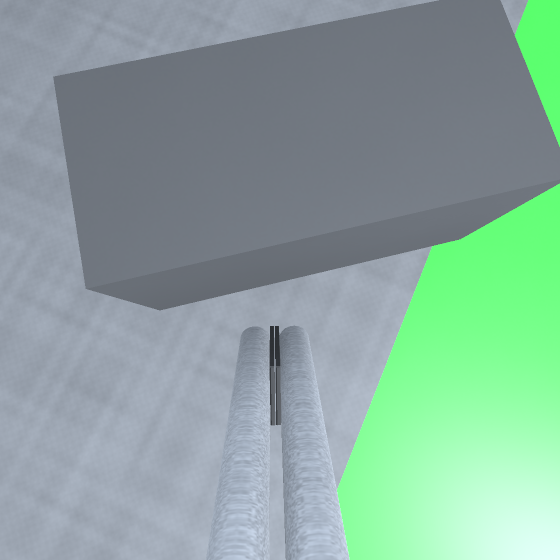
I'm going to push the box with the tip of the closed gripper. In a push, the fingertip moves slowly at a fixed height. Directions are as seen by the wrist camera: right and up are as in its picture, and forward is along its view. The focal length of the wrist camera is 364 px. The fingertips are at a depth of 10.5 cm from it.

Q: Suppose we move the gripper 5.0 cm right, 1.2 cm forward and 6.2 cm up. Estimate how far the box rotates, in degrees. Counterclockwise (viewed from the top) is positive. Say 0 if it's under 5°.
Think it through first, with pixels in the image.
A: The push goes from [274, 351] to [431, 150].
In the image, it goes mostly up.
The center of mass is at [300, 175]. Projected to the push's height, it's at [298, 191].
The push's line passes right of the center of mass.
Pushing up, right of the center of mass, turns it counterclockwise.
Answer: 27
